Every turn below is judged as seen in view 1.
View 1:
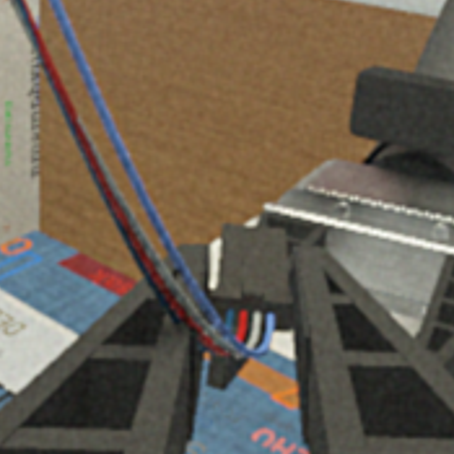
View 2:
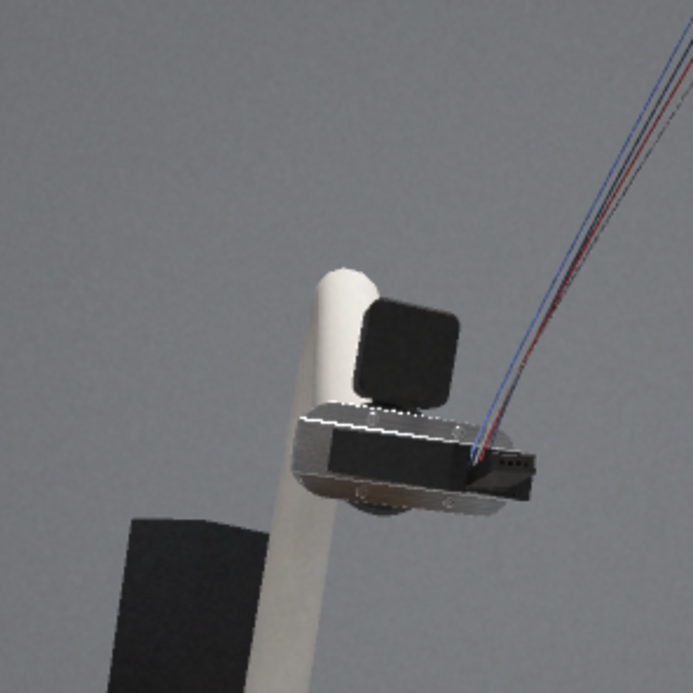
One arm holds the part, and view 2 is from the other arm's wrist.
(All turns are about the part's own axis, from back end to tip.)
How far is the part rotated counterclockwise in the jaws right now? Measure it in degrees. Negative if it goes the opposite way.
-5
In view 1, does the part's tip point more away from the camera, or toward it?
Away
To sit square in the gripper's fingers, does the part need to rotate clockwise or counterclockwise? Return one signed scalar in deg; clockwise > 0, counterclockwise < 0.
-5
